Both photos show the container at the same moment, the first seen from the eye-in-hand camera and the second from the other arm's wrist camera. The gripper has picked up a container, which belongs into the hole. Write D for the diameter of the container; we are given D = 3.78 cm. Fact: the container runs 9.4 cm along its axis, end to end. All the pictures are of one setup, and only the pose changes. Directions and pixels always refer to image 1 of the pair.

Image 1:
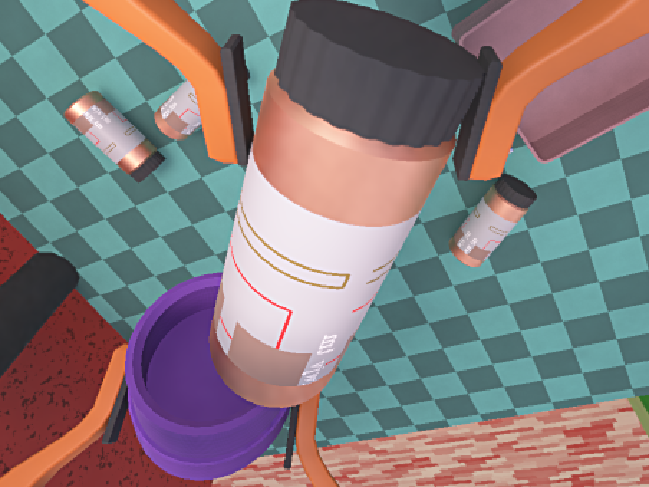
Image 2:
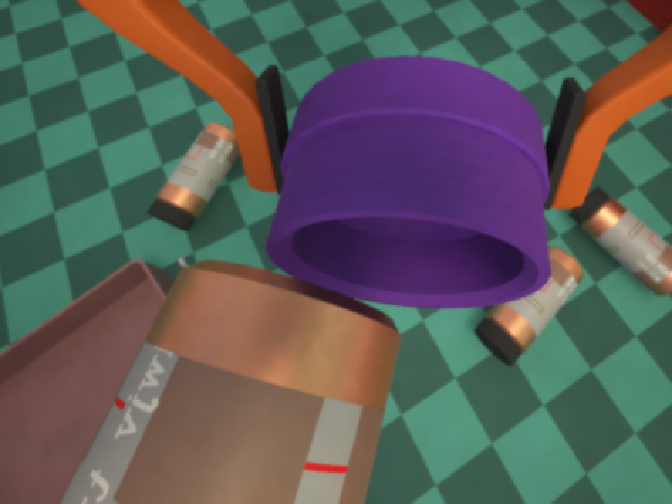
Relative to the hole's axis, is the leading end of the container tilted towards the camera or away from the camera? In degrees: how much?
towards, 2°

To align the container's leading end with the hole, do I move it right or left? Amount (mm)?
left, 17.4 mm

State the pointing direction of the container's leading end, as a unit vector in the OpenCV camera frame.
[-0.28, 0.82, 0.50]

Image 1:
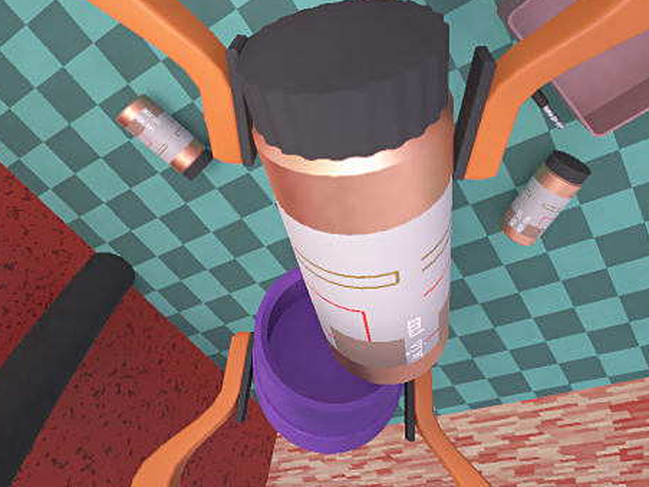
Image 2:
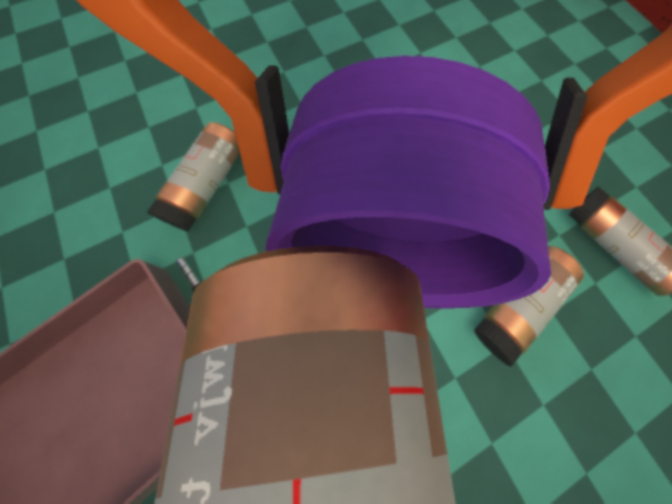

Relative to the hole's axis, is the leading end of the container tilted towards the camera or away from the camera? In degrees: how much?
away, 5°

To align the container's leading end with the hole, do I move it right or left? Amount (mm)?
left, 15.8 mm

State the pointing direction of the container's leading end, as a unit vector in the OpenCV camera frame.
[0.17, 0.78, 0.61]

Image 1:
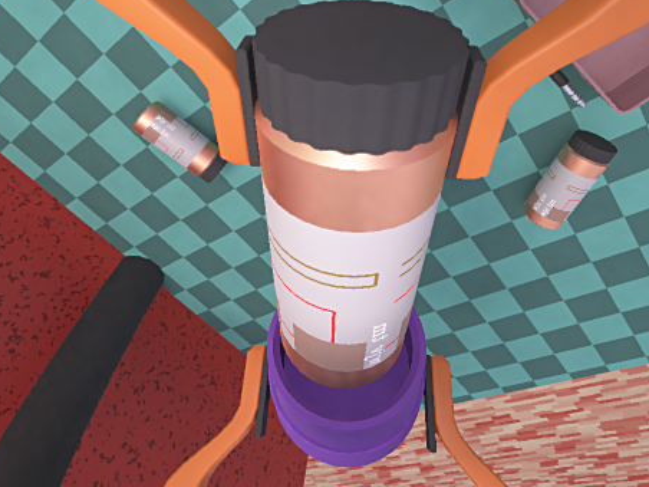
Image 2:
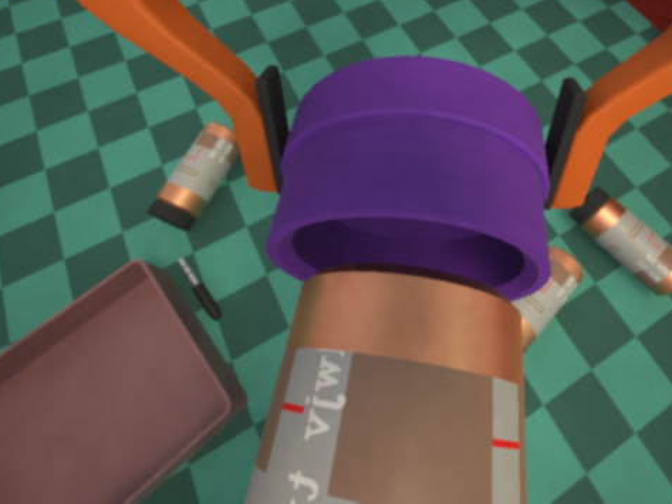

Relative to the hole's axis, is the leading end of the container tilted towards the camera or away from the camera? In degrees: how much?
towards, 1°

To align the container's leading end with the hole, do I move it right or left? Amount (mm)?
right, 1.1 mm

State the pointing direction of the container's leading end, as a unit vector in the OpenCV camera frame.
[-0.01, 0.80, 0.60]

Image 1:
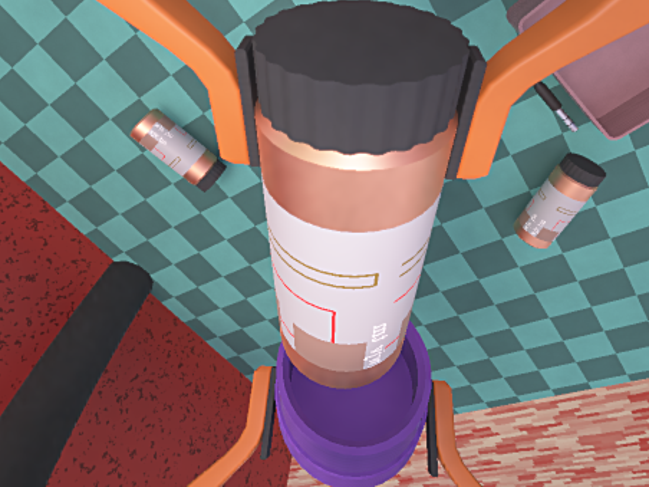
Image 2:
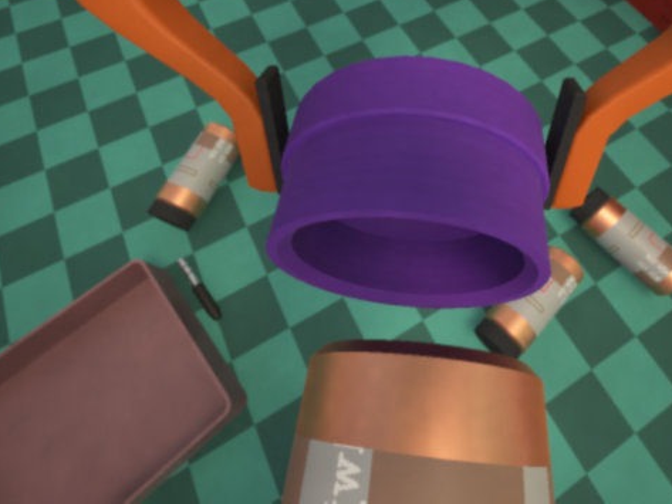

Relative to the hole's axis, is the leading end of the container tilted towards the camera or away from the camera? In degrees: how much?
0°

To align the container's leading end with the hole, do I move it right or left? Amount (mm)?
right, 4.6 mm

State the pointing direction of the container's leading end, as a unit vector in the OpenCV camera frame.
[-0.01, 0.80, 0.60]

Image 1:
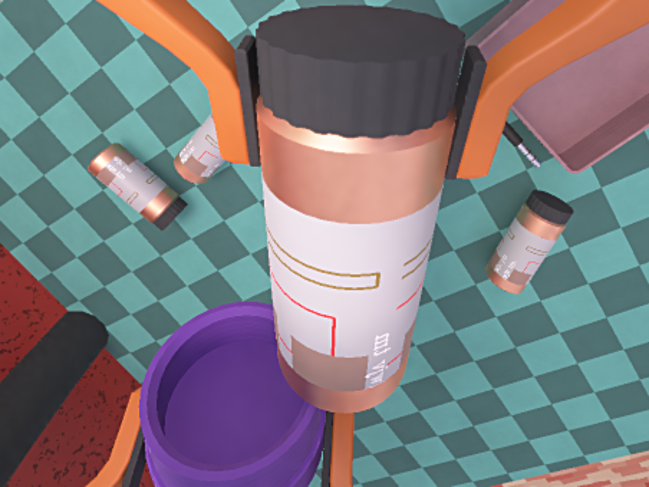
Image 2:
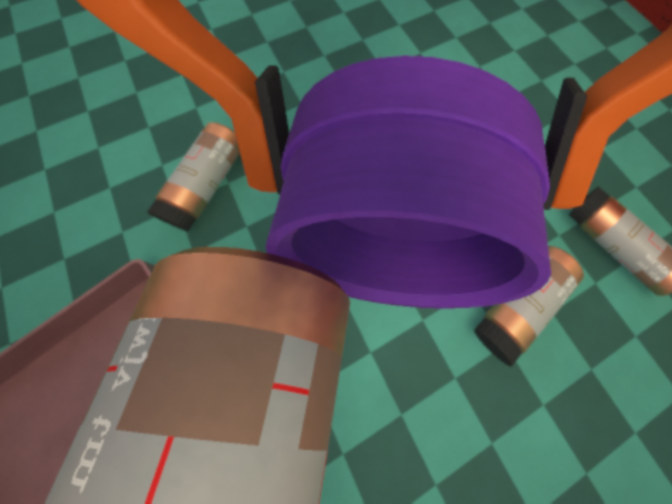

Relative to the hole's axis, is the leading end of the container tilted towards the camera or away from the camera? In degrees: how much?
away, 2°

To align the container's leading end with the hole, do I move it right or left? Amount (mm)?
left, 30.8 mm

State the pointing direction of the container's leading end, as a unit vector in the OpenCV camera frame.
[-0.02, 0.86, 0.52]

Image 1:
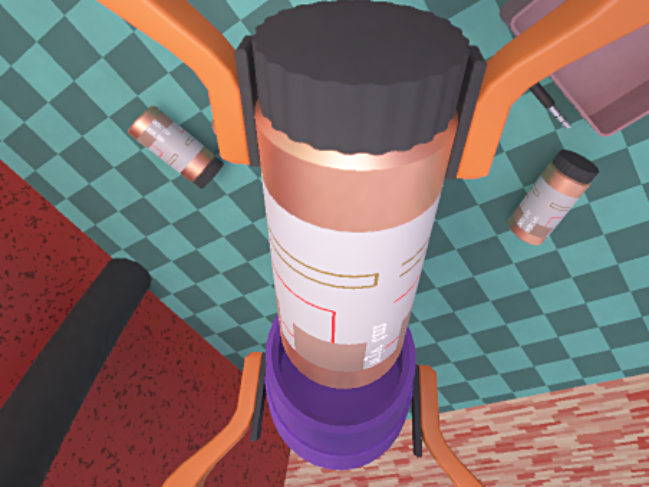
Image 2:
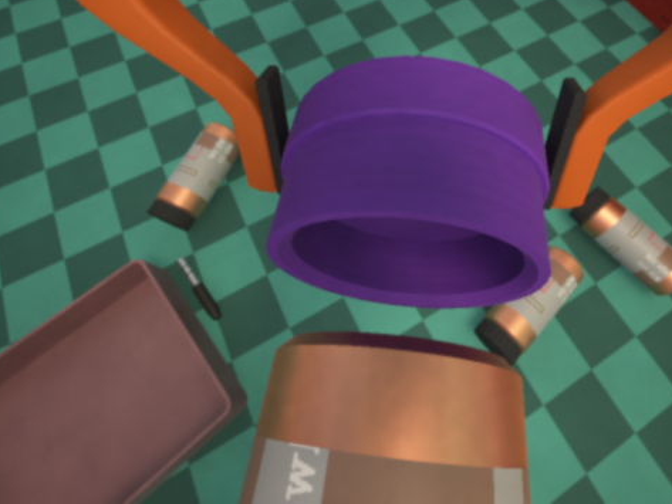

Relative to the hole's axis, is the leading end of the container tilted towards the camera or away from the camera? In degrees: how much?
0°

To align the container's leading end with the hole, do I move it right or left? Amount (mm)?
0.0 mm

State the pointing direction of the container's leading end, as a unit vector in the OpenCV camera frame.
[-0.01, 0.80, 0.60]
